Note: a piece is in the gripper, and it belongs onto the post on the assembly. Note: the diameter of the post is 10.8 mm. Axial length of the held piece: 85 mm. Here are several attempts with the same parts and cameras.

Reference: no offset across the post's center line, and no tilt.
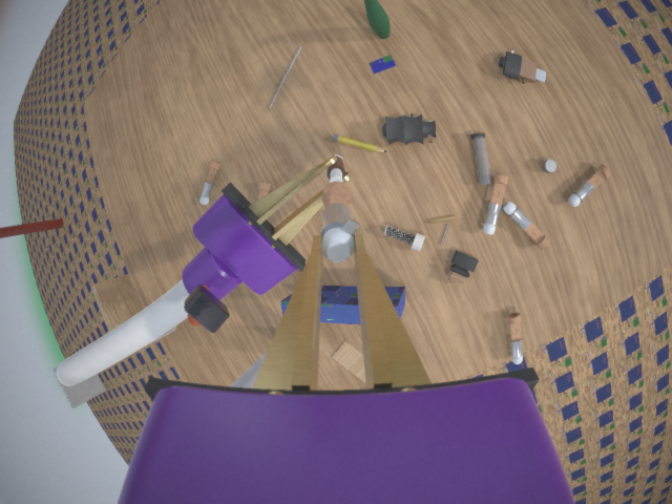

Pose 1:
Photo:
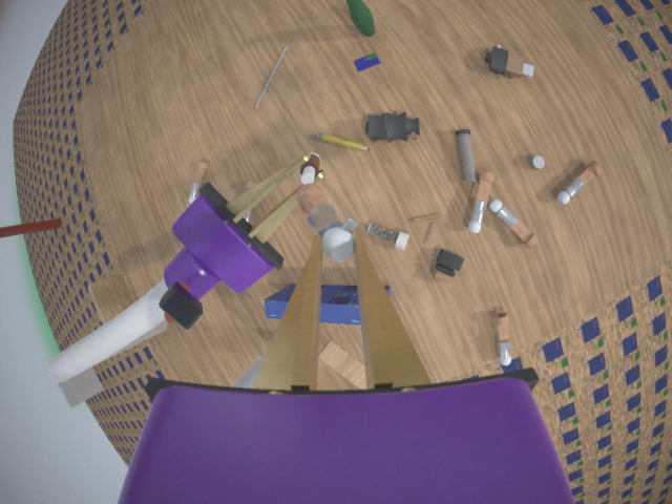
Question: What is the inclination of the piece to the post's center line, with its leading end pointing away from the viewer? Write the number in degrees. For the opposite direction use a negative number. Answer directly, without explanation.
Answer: 4
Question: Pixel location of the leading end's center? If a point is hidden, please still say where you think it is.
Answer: [309, 196]
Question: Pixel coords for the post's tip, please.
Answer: [307, 179]
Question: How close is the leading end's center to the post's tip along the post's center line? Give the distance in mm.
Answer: Can't tell exactly at this size: about 22 to 49 mm. A closer look would settle it.

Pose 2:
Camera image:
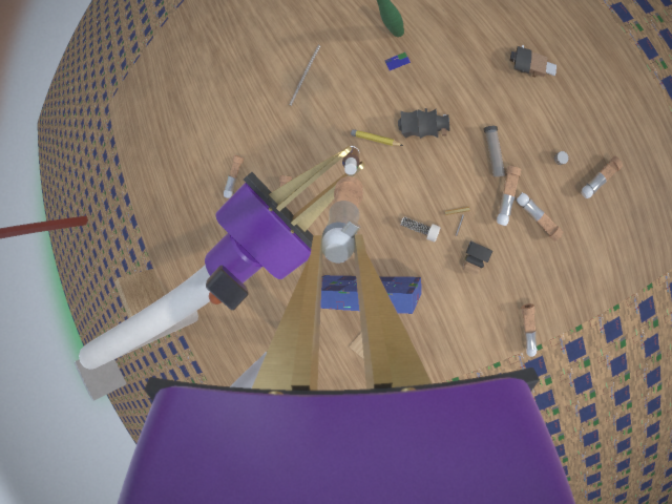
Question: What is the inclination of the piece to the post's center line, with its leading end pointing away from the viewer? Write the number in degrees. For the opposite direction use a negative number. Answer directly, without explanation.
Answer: -3
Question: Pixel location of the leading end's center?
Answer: [349, 189]
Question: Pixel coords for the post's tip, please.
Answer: [350, 169]
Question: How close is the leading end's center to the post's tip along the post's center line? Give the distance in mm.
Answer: Can't tell exactly at this size: about 40 to 69 mm. A closer look would settle it.

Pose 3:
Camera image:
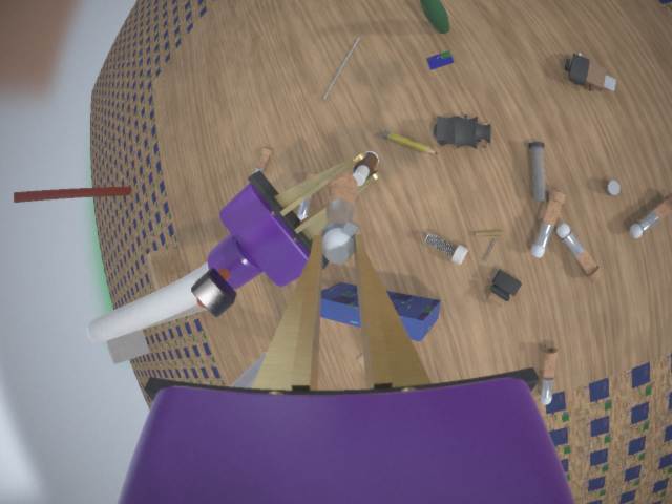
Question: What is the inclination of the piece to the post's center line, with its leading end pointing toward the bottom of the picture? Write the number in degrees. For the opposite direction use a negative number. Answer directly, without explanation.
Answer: -5
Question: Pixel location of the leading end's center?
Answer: [343, 185]
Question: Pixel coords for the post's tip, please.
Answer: [357, 180]
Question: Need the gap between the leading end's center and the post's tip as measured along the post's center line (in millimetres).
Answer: 15

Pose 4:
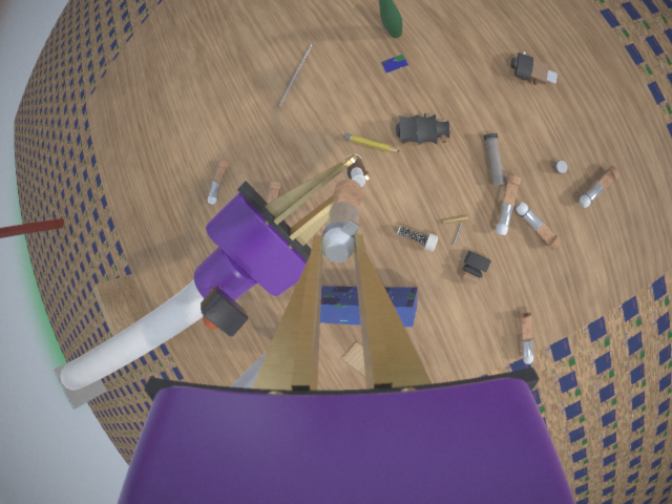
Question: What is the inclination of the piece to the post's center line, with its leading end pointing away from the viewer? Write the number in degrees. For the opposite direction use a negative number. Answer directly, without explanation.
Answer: 0
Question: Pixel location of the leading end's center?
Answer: [348, 191]
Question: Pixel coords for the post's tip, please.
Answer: [358, 181]
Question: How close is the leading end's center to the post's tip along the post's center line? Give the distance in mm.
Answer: Can't tell exactly at this size: about 15 to 42 mm. A closer look would settle it.
